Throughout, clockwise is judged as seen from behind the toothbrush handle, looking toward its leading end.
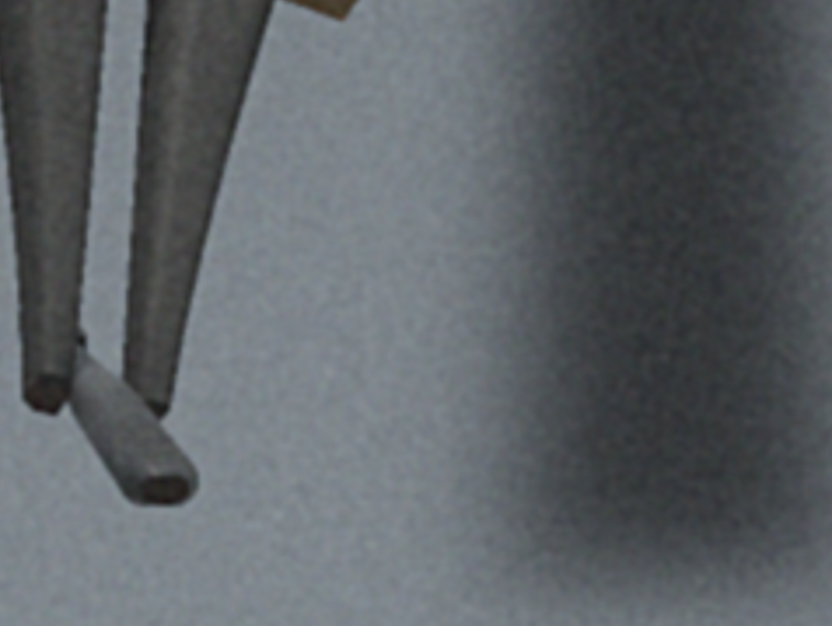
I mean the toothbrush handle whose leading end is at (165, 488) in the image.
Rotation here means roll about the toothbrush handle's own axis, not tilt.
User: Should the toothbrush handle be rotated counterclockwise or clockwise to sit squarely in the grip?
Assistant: Counterclockwise

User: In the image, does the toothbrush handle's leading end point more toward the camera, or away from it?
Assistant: Toward
